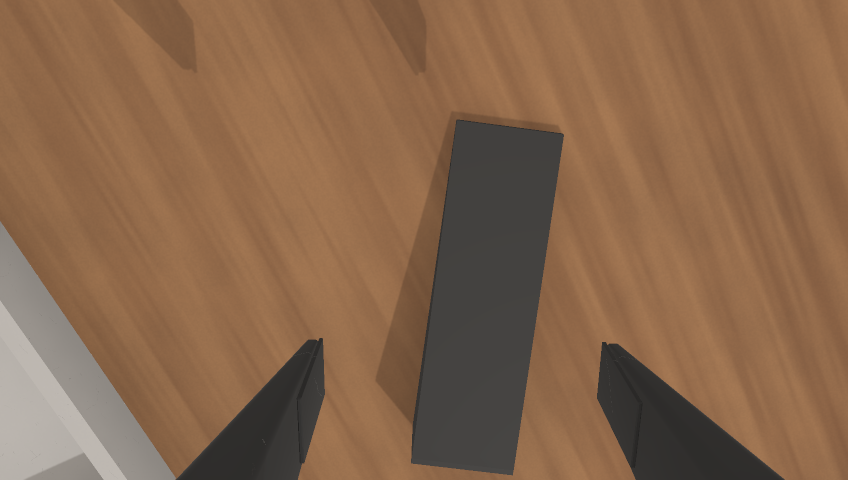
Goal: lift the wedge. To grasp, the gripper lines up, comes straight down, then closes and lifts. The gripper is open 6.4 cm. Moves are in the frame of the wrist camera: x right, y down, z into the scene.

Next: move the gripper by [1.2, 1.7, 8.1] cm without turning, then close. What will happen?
It's held firmly, and lifts cleanly.

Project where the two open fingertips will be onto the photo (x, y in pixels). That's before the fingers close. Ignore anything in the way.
[393, 369] and [573, 371]

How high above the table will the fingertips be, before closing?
0.4 cm

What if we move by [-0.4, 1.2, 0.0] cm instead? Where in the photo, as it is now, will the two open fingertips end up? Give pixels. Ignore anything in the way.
[307, 415] and [582, 419]

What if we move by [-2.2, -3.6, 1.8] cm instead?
[249, 215] and [495, 218]

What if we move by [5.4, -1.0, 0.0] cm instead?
[556, 323] and [831, 326]

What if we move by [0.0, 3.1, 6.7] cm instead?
[354, 420] and [545, 422]

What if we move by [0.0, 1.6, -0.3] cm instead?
[322, 440] and [603, 444]

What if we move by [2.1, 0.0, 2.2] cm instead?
[416, 350] and [657, 354]
